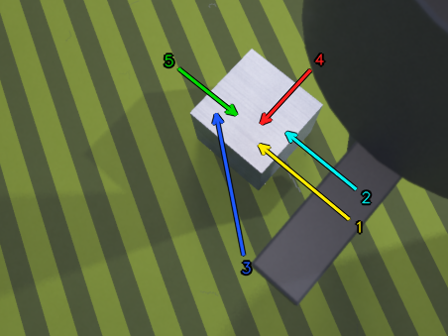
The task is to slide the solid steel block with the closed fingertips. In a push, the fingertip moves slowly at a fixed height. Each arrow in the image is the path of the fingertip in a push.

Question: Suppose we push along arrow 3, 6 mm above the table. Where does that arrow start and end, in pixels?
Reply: From [243, 254] to [216, 114]

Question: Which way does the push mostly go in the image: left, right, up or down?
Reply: up

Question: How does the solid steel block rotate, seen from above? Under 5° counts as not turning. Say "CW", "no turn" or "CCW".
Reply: CW
